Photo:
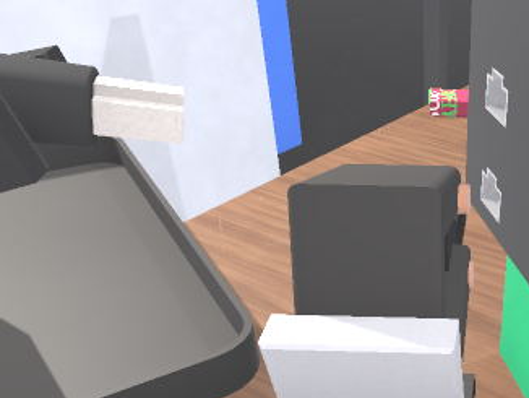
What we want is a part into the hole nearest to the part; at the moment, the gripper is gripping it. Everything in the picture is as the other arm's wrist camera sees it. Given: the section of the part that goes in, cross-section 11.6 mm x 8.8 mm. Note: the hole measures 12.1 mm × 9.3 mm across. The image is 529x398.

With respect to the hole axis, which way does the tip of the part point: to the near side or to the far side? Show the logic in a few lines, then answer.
If it were straight, the part would be seen about 94° from end-on
It's seen about 91° from end-on
Its rear end leans 94 - 91 = 3° to the near side, so its tip points to the far side
So: Far side

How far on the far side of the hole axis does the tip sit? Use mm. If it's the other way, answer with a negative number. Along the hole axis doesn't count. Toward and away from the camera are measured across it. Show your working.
Tip at (183, 118), hole at (496, 99)
Gap along the axis ≈ 66.7 mm
Pushed straight in, it lands at (492, 100)
Its miss has a component of 3.9 px to the far side
Scale that way ≈ 1.47 px/mm
Offset = 3.9 / 1.47 = 2.7 mm
So: 2.7

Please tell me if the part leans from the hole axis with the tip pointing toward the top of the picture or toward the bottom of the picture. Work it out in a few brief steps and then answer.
Tip at (183, 118)
20 mm back along its center line: (64, 104)
If it were straight, that would be at (68, 124)
The difference has a component of 21.0 px toward the top of the picture
At about 5.56 px/mm, that's 21.0 / 5.56 = 3.8 mm
Its rear end leans asin(3.8 / 20) = 11° that way, so its tip points toward the bottom of the picture
So: Down
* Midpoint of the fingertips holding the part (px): (47, 108)
